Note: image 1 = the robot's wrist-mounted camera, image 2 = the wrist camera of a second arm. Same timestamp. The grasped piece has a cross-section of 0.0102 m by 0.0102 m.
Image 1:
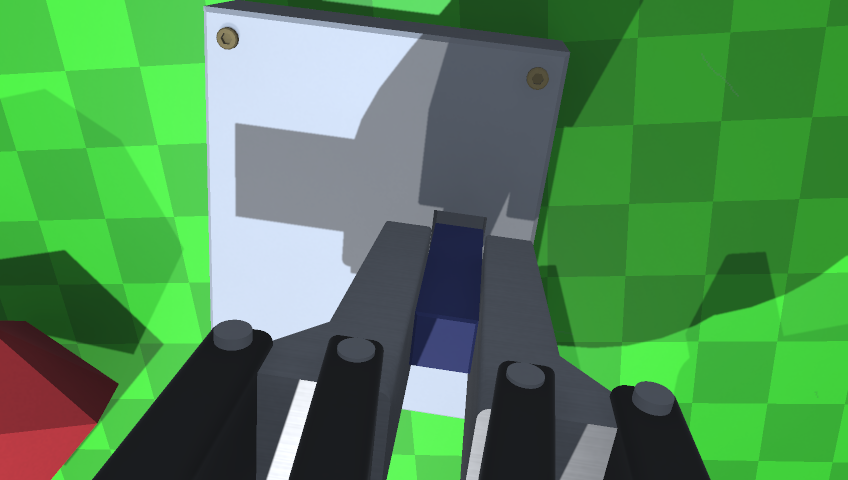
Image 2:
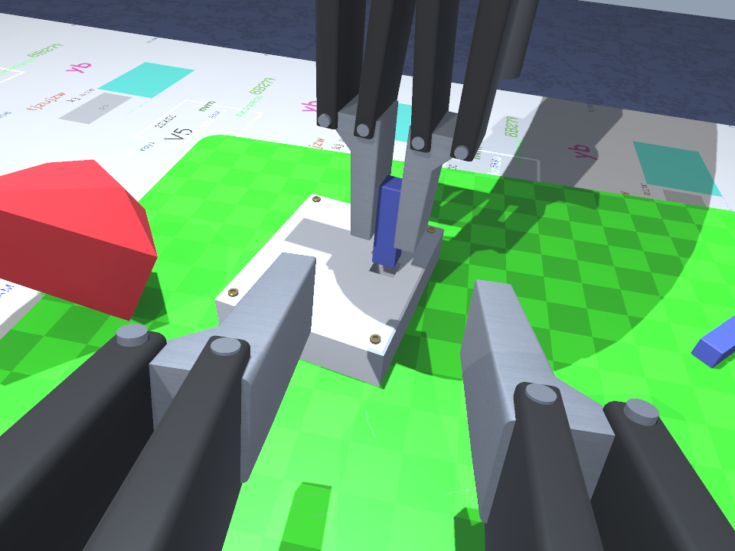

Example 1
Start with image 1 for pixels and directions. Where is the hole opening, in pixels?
(457, 237)
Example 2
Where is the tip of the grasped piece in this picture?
(456, 247)
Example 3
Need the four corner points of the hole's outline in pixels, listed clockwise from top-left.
(434, 209), (487, 217), (479, 265), (428, 257)
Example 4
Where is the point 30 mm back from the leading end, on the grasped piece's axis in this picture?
(446, 316)
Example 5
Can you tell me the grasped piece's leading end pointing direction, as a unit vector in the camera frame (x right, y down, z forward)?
[0.10, -0.39, 0.91]
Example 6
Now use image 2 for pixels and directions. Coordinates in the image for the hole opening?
(385, 267)
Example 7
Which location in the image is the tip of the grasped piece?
(386, 259)
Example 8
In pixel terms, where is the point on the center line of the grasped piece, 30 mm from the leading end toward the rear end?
(393, 202)
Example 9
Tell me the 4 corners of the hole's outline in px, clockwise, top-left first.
(377, 256), (401, 263), (393, 278), (368, 270)
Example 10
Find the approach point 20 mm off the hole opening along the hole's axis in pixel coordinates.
(389, 230)
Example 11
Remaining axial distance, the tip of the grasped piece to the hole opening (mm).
4.6 mm
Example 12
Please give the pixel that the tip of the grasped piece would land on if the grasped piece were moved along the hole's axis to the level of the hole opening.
(385, 267)
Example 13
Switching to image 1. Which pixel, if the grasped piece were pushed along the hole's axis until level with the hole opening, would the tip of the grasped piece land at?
(457, 238)
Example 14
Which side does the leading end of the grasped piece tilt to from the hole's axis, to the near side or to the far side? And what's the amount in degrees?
0°
